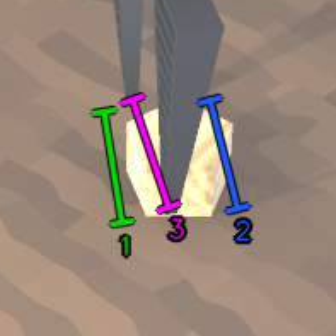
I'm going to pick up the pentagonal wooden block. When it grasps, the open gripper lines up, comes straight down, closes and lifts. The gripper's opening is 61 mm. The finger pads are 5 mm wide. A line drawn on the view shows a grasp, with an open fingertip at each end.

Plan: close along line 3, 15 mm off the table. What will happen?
It's held firmly, and lifts cleanly.
